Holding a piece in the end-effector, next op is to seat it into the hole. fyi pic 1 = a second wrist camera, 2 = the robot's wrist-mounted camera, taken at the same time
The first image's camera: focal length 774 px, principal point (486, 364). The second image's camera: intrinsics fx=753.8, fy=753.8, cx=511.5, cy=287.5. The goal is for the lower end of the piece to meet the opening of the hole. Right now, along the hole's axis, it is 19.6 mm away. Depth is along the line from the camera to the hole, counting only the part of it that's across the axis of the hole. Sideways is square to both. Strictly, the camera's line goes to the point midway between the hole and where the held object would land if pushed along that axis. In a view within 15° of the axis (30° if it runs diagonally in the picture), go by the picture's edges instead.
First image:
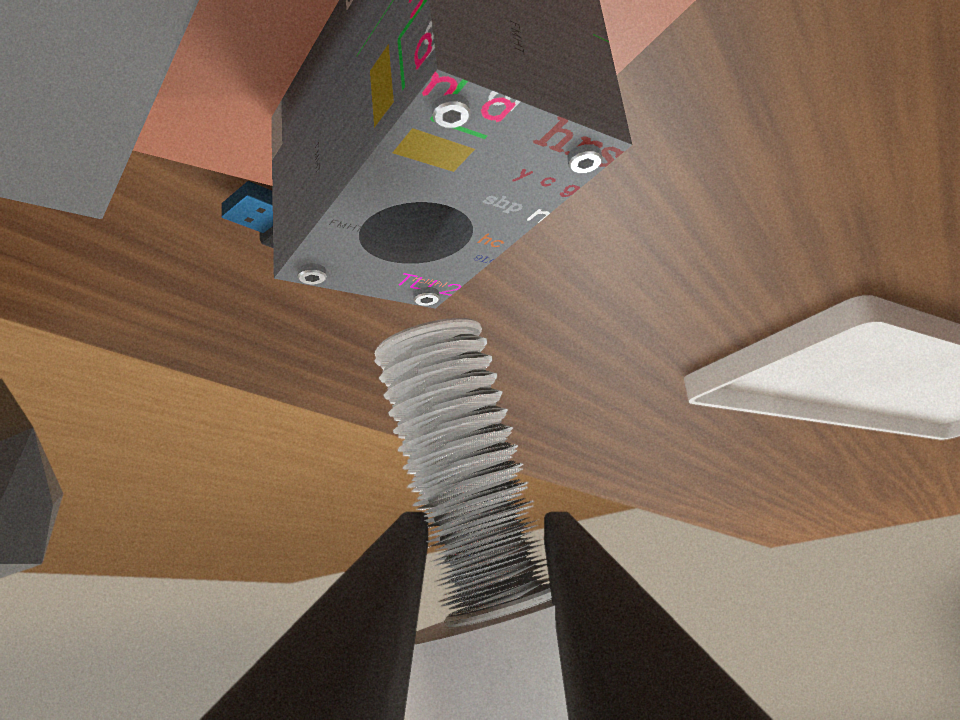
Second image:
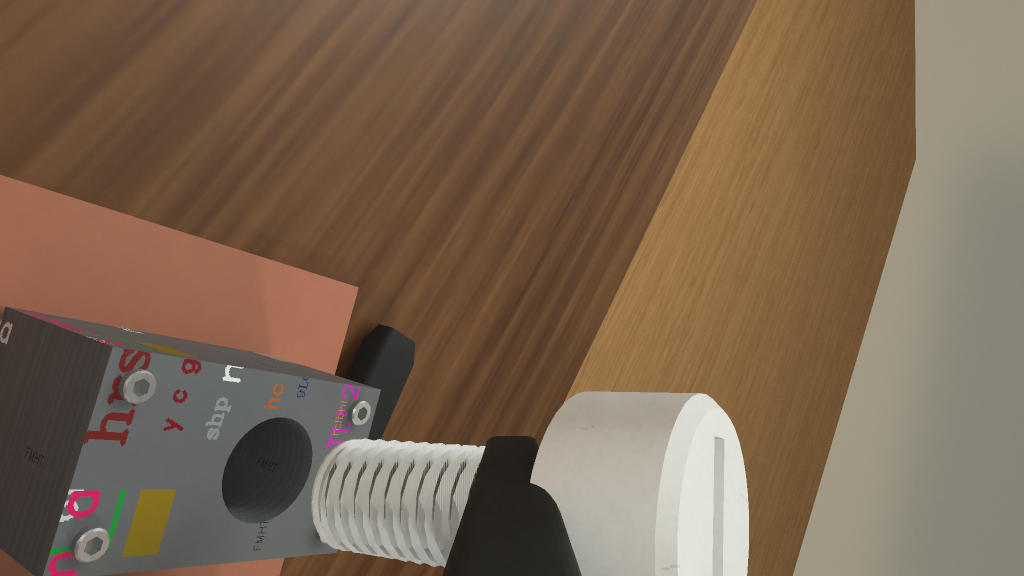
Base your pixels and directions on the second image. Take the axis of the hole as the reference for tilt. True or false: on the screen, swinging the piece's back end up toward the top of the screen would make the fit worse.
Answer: True
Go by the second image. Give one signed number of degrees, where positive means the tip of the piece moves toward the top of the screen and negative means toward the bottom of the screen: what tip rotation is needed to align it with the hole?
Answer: 12
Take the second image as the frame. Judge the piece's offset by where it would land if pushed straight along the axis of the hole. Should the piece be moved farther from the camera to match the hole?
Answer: No
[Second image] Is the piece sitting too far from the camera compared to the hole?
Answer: Yes
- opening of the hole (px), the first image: (416, 234)
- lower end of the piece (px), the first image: (427, 338)
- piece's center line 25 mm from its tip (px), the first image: (465, 476)
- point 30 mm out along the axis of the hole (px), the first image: (431, 389)
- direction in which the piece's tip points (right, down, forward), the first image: [-0.27, -0.94, 0.22]
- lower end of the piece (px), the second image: (348, 493)
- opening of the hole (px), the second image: (269, 470)
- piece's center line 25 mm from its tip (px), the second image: (462, 506)
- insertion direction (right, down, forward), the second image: [-0.81, -0.15, 0.56]
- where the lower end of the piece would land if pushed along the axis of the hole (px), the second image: (279, 462)
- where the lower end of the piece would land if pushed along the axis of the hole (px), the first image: (418, 241)
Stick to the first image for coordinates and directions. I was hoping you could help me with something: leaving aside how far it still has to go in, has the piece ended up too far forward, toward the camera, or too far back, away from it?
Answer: back
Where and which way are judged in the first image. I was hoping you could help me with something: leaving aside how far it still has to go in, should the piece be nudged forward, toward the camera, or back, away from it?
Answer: forward
